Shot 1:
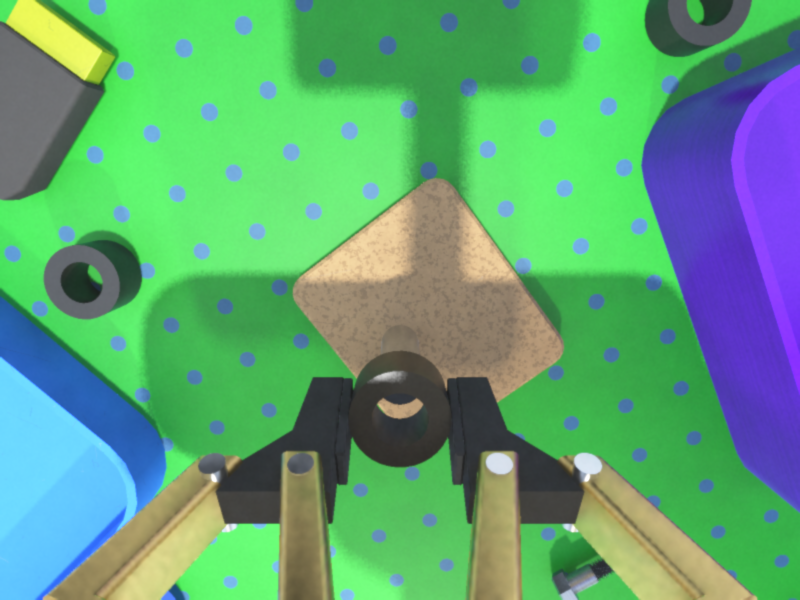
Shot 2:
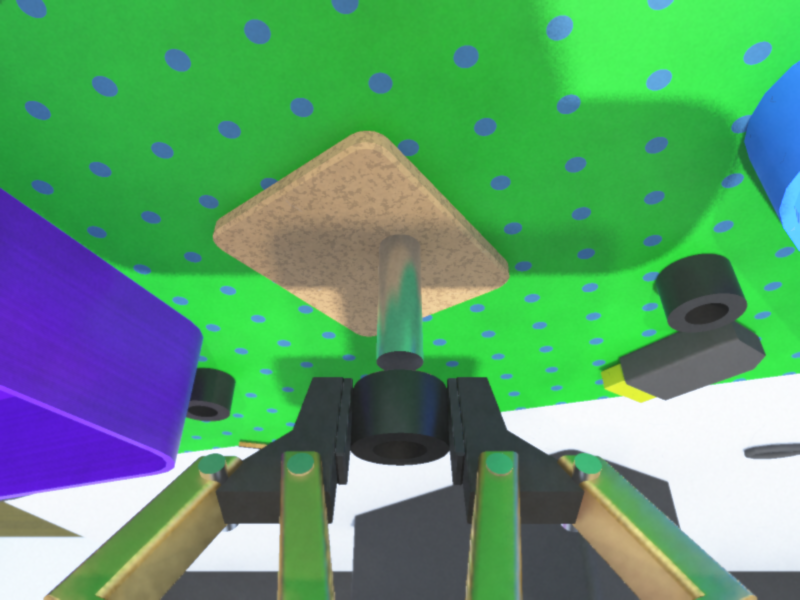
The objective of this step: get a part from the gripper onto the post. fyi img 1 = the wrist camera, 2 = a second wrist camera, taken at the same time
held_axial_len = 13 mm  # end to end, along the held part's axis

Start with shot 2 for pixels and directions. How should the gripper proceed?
It's lined up and straight, so push it straight on.
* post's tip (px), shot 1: (400, 383)
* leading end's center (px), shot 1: (399, 394)
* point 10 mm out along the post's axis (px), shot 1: (400, 400)
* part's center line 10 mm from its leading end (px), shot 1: (399, 413)
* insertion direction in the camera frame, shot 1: [0.00, -0.21, 0.98]
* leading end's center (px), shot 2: (400, 389)
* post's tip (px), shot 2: (399, 362)
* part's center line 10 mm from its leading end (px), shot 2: (400, 434)
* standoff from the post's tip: 7 mm
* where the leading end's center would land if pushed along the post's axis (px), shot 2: (400, 362)
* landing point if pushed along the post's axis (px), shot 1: (399, 383)

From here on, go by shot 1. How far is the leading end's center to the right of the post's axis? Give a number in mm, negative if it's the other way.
0
